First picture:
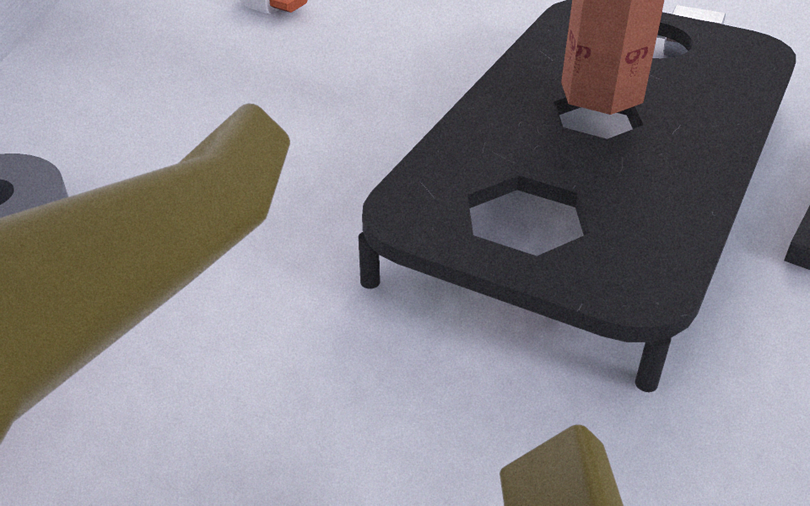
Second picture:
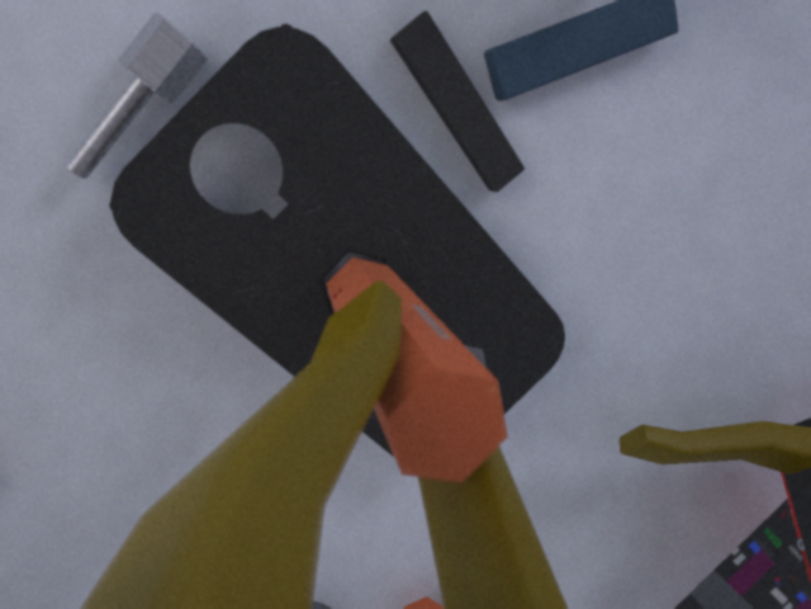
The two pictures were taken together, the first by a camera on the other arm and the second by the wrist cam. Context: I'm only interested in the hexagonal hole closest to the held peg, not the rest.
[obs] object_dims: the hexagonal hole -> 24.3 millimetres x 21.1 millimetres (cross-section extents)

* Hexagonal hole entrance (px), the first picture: x=597, y=113
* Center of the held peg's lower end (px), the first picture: x=601, y=92
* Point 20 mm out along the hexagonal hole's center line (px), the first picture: x=608, y=48
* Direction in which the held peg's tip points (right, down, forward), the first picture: [0.00, 0.76, 0.65]
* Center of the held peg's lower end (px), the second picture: x=361, y=291
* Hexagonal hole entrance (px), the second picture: x=358, y=287
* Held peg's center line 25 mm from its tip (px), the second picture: x=377, y=315
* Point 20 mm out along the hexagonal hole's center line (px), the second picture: x=369, y=304
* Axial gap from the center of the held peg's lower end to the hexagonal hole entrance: 6.6 mm
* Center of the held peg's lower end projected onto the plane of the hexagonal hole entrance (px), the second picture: x=358, y=286
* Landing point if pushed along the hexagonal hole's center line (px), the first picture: x=598, y=113
